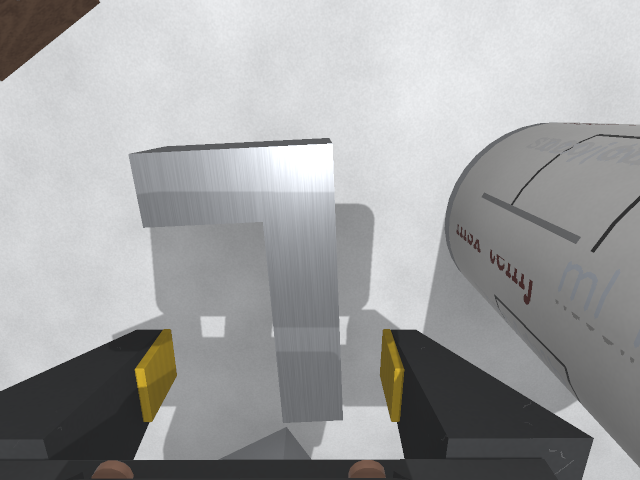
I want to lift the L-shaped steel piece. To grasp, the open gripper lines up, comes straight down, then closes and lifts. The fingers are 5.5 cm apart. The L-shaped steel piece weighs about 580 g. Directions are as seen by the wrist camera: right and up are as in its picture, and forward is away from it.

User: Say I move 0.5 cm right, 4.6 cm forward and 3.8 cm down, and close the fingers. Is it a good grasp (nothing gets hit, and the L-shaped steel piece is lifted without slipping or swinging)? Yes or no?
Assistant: No

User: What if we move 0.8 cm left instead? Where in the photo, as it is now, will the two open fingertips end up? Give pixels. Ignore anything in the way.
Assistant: (145, 352) and (351, 352)

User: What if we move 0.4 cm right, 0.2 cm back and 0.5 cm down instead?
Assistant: (187, 375) and (397, 375)
